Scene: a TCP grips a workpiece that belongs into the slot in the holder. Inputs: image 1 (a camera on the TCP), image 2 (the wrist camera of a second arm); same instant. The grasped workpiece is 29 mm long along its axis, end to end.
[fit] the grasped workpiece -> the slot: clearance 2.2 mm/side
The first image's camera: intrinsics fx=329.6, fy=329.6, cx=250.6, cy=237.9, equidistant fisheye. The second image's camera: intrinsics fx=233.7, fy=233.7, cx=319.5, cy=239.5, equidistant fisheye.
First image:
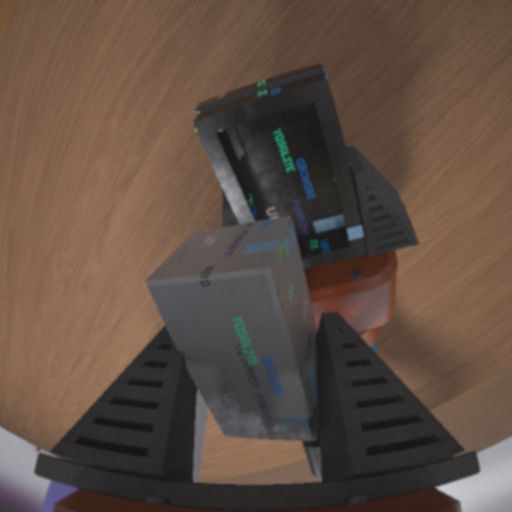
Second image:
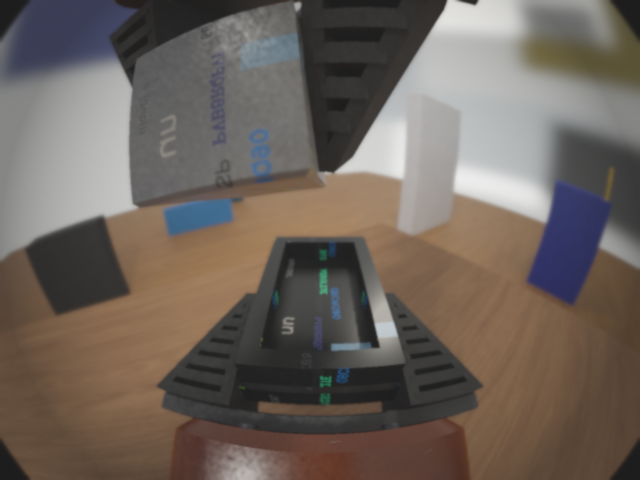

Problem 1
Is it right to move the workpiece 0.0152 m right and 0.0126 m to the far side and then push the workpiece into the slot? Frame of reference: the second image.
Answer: Not yet. Swing the workpiece's tail end 4 deg right and 17 deg to the near side, pivoting on its leading end. Twist it 2 deg counterclockwise, as seen from its tail end. Then make that move, and slide it straight in.
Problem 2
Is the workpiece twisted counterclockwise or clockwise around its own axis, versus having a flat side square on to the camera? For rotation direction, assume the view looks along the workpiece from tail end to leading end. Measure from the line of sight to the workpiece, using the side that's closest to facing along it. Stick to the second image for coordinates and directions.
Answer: clockwise
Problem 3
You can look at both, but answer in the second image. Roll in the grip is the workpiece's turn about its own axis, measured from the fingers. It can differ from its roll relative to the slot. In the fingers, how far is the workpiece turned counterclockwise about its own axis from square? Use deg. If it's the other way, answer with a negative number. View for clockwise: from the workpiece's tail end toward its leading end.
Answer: 15
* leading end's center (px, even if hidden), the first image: (265, 309)
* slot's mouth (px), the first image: (291, 195)
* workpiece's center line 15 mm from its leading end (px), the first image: (254, 341)
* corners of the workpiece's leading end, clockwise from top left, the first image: (197, 233), (289, 218), (322, 370), (248, 372)
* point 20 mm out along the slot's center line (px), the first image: (294, 228)
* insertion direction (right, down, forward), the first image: [0.06, -0.63, 0.78]
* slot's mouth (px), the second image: (319, 281)
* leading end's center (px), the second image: (264, 192)
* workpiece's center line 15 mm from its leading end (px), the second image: (258, 134)
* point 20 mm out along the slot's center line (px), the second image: (319, 233)
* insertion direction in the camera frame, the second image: [0.00, 0.89, 0.46]
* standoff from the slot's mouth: 0.0383 m
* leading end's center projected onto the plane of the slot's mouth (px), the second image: (278, 307)
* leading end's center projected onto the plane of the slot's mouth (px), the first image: (268, 233)
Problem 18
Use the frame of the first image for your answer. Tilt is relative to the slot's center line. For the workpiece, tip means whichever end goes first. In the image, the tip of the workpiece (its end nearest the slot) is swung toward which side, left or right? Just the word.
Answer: right
